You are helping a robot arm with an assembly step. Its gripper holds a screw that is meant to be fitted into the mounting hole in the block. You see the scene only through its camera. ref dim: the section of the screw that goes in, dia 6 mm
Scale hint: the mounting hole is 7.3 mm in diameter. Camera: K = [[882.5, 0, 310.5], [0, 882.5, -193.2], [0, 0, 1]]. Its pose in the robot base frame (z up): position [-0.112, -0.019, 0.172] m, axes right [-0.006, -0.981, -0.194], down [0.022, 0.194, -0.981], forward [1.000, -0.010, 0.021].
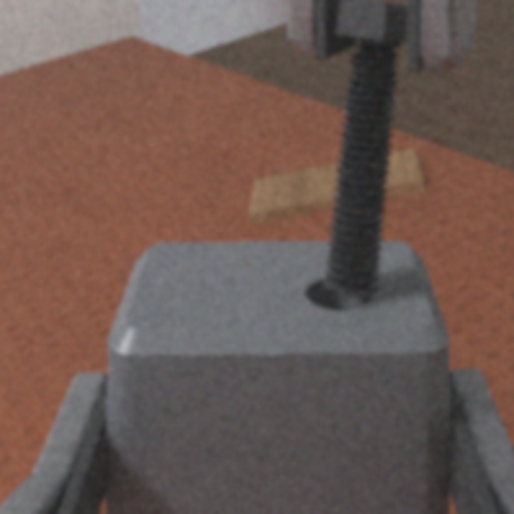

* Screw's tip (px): x=350, y=288
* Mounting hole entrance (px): x=338, y=293
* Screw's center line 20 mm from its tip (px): x=370, y=95
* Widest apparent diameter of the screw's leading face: 54 px
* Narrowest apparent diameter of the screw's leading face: 17 px
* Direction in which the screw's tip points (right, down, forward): [-0.12, 0.97, -0.21]
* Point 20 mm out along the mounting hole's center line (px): x=339, y=104
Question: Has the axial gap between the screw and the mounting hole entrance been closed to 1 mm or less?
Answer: Yes
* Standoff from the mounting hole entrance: 1 mm
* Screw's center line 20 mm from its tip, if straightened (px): x=351, y=99
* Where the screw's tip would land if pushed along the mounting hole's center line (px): x=350, y=294
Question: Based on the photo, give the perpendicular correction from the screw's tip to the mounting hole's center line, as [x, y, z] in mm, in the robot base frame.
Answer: [0.3, 1.2, 0.2]
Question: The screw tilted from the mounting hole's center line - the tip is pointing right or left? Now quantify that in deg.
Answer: 6° left
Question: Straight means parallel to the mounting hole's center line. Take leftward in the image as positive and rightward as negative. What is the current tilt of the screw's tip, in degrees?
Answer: 6°
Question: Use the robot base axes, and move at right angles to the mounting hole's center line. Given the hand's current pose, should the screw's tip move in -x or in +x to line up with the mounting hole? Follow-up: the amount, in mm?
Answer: 0 mm
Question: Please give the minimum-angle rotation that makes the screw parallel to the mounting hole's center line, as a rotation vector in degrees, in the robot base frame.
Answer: [-7, -9, -2]
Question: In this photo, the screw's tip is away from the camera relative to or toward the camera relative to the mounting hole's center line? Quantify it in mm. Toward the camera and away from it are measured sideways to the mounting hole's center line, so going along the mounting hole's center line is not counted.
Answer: 0 mm
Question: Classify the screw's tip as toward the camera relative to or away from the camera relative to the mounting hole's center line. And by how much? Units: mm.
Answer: 0 mm
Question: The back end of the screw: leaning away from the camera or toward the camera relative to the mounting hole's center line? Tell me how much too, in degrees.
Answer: 9° away
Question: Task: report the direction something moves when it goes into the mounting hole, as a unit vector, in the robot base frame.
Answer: [-0.03, 0.20, -0.98]
